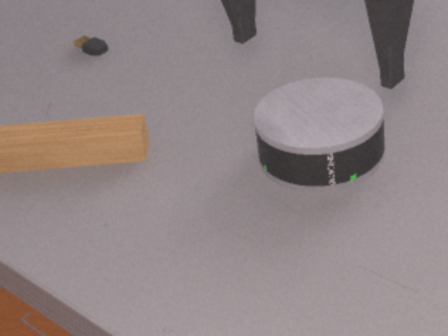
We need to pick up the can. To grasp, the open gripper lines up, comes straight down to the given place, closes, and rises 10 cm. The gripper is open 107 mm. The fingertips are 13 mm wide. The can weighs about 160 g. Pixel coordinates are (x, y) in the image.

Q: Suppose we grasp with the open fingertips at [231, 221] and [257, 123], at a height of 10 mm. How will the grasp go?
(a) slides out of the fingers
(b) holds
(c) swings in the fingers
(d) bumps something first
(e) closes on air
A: d
